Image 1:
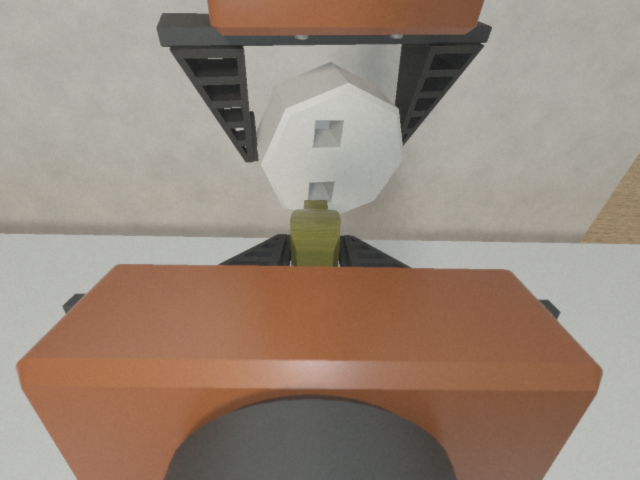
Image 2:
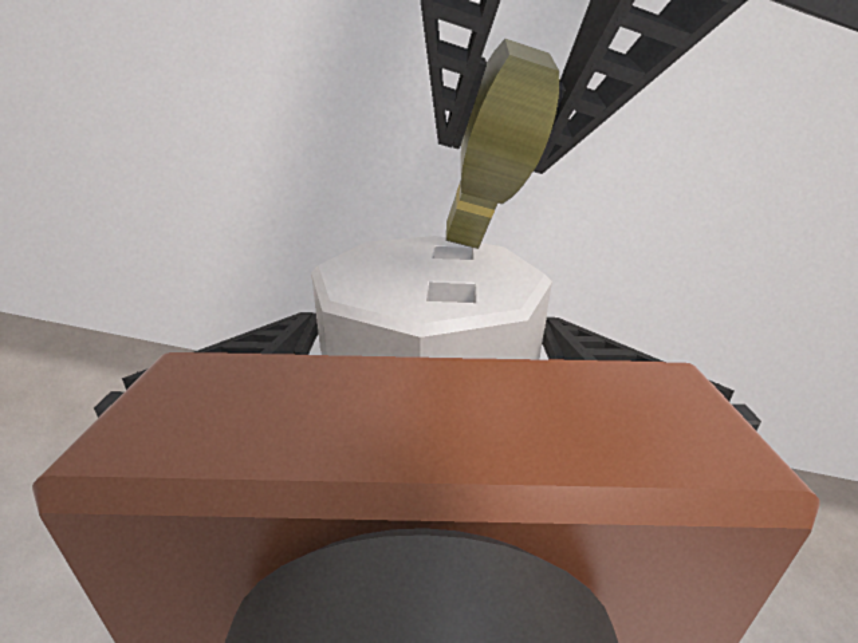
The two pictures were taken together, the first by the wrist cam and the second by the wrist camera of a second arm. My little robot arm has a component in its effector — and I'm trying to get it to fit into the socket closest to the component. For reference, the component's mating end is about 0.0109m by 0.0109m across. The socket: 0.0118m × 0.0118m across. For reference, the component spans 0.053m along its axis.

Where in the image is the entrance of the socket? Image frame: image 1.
[321, 193]

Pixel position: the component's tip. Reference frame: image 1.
[315, 210]

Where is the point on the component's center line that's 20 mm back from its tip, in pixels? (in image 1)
[315, 228]

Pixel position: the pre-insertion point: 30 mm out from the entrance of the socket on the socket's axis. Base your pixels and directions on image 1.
[339, 236]

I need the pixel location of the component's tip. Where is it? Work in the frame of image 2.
[461, 235]

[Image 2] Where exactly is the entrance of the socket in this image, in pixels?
[453, 252]

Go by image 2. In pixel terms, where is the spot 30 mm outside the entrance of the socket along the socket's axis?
[457, 147]

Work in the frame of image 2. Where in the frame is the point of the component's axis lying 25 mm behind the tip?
[489, 162]

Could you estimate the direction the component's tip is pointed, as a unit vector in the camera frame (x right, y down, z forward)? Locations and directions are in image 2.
[-0.26, 0.68, 0.68]

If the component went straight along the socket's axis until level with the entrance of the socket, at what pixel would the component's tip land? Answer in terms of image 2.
[461, 244]

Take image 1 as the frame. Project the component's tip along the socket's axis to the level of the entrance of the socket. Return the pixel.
[314, 206]

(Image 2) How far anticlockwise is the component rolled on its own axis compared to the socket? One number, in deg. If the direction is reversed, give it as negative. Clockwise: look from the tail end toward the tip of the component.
3

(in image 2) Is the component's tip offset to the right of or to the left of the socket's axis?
right

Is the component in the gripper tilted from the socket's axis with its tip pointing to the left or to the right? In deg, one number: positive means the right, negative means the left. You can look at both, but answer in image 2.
-15

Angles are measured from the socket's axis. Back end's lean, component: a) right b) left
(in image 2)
a

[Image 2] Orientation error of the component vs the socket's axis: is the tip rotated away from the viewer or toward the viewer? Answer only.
away

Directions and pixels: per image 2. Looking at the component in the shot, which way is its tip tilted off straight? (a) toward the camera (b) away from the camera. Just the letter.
b

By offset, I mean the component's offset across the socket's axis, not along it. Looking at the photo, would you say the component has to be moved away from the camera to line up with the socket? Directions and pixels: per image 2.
No

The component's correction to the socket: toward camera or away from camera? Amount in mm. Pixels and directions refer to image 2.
Toward camera, 7.9 mm.
